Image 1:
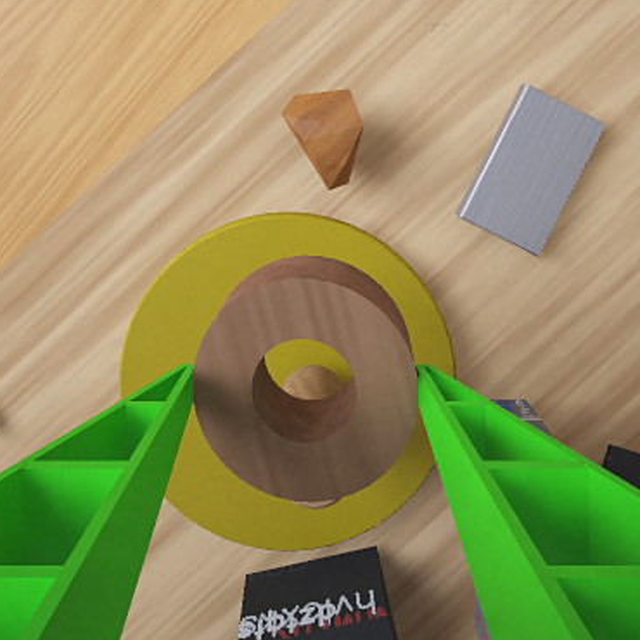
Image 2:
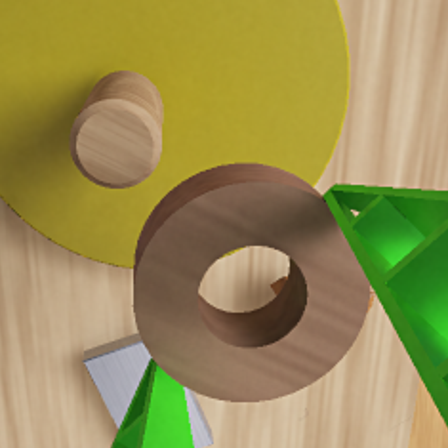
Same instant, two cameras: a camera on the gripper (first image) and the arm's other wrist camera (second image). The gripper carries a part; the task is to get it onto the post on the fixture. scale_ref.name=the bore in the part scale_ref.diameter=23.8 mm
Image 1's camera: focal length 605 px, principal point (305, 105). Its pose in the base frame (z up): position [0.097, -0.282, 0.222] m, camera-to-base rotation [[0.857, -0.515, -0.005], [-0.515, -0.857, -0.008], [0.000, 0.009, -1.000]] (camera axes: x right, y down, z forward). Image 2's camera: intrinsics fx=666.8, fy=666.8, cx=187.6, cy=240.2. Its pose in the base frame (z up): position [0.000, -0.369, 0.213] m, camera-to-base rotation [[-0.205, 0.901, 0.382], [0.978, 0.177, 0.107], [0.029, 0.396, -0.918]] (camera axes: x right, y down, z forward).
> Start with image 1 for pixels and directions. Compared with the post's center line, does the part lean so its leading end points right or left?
Right
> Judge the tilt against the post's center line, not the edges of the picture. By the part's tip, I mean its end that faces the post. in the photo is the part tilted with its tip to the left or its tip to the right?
right
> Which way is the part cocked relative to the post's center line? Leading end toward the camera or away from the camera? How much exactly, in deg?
Toward, 1.5°
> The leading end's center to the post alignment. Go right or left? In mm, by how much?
Right, 0.5 mm
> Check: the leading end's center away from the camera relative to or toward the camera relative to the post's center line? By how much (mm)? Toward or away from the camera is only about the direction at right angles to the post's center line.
Toward, 39.7 mm
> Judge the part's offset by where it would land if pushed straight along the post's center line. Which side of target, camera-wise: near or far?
Near.
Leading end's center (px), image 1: (310, 354)
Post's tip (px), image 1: (314, 473)
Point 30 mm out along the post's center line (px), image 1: (316, 553)
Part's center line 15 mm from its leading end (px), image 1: (305, 383)
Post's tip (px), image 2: (115, 147)
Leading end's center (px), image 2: (240, 267)
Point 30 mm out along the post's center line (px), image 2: (104, 186)
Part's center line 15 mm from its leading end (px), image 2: (250, 291)
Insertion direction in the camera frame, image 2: [-0.03, -0.40, 0.92]
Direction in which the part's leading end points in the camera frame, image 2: [-0.07, -0.32, 0.95]
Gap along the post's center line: 14.5 mm
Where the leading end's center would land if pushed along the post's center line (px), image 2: (235, 243)
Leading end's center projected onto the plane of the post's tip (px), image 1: (309, 332)
